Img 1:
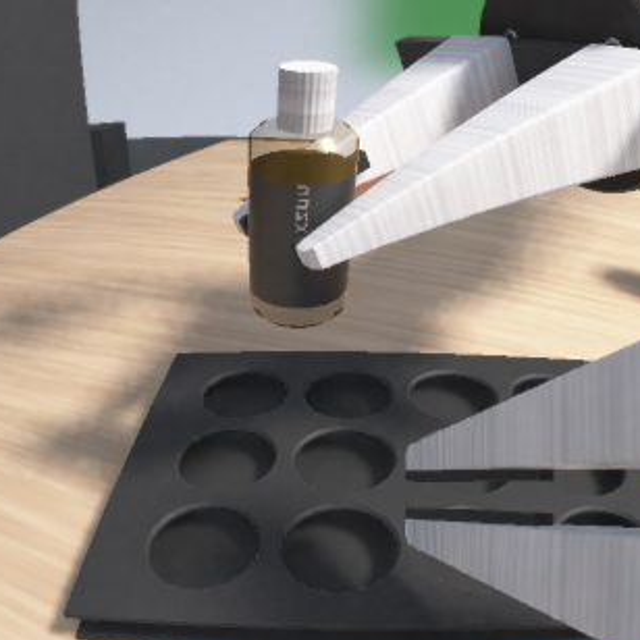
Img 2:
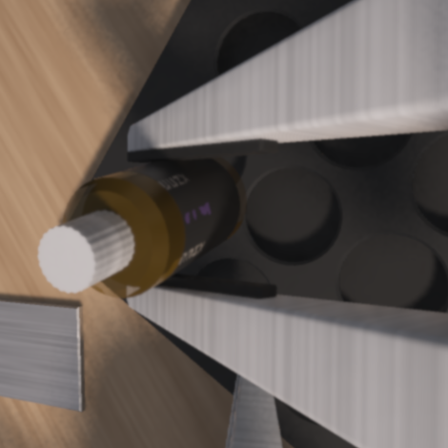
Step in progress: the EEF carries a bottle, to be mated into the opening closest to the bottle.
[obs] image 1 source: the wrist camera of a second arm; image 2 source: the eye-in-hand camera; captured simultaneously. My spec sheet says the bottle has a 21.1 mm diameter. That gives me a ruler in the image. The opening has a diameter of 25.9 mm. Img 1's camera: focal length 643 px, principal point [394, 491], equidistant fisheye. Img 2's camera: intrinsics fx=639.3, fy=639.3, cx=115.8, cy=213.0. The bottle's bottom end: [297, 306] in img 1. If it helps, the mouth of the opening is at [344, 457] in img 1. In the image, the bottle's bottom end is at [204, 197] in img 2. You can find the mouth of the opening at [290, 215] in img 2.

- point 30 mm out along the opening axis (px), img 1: [342, 355]
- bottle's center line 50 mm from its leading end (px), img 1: [307, 84]
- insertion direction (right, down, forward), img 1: [-0.04, 0.75, 0.67]
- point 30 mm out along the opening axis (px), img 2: [255, 222]
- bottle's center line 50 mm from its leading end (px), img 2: [79, 253]
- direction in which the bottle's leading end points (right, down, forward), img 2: [0.51, -0.20, 0.84]
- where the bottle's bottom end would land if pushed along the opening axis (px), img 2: [262, 192]
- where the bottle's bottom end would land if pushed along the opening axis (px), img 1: [306, 455]

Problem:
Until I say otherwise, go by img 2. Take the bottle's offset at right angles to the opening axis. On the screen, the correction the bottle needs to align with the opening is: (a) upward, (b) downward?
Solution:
(b) downward

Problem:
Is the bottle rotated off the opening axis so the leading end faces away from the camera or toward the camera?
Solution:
toward

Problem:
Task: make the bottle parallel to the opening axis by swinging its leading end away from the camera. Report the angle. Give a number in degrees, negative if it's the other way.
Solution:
1.8

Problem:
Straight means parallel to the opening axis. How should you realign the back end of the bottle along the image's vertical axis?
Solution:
Tilt it up

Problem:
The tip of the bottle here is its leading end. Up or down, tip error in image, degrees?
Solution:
Up 8.1°

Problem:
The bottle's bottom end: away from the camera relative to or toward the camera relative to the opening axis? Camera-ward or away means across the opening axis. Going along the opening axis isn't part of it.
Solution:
away

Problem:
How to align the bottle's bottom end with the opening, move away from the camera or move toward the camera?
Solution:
toward

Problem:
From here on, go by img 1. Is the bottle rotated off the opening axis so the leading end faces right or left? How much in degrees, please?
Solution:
left, 3.5°

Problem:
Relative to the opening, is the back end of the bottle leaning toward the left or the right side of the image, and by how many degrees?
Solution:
Toward the right side, 3.5 degrees
